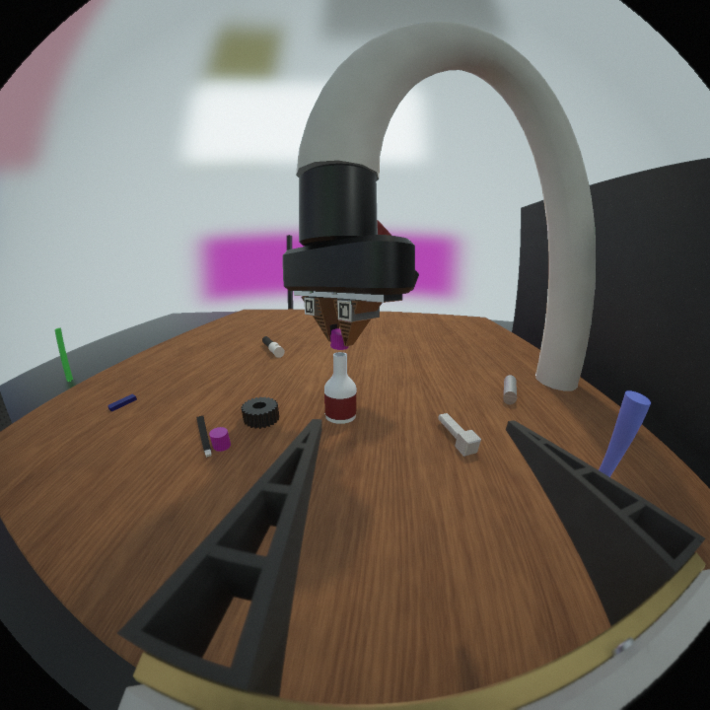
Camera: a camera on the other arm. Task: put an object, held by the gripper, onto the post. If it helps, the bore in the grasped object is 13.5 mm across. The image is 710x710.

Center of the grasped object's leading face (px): (339, 346)
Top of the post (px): (340, 354)
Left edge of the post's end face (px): (333, 354)
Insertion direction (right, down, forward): [-0.01, 0.95, 0.32]
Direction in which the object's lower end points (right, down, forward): [-0.08, 0.91, 0.40]
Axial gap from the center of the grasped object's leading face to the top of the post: 0.0070 m
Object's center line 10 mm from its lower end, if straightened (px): (339, 336)
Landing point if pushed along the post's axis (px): (339, 353)
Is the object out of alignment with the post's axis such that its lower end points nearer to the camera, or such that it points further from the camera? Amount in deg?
5 degrees further
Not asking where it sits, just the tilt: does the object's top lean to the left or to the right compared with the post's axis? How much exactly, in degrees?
4 degrees right
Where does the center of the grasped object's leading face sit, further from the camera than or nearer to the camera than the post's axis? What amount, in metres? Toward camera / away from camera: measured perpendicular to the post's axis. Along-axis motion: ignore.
Can't tell exactly from this view: somewhere between 0.0080 m nearer and 0.0050 m further. I'd look again from closer, or from another side.
